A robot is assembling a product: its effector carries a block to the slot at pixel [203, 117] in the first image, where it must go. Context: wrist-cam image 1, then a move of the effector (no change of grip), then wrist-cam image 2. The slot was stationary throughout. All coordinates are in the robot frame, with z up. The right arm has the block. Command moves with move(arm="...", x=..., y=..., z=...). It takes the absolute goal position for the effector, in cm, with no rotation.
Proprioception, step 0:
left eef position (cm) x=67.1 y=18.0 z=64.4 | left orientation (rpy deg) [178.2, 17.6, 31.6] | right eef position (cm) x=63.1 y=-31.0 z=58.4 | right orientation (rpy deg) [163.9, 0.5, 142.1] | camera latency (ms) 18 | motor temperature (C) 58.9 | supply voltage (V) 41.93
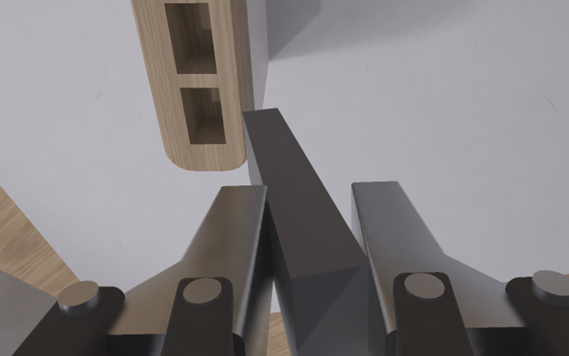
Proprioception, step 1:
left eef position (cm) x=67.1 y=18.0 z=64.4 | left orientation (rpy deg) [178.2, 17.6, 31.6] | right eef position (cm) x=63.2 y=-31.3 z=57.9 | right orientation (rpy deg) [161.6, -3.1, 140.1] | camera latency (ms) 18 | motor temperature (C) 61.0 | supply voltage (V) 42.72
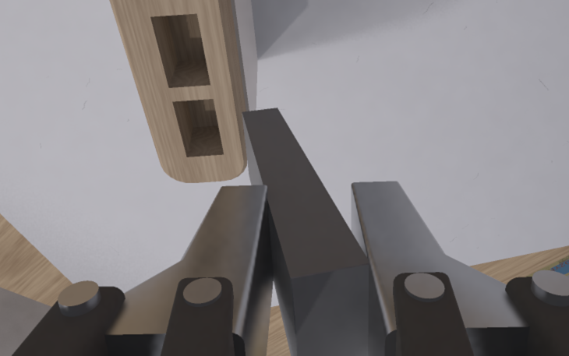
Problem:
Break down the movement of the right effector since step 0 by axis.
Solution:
x=0.1 y=-0.3 z=-0.5

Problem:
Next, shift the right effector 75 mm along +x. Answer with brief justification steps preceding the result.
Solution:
Now at x=63.2 y=-31.3 z=57.9
Move by x=7.5 y=0.0 z=0.0
x: 63.2 + 7.5 = 70.7
y: -31.3 + 0.0 = -31.3
z: 57.9 + 0.0 = 57.9
Answer: move(arm="right", x=70.7, y=-31.3, z=57.9)
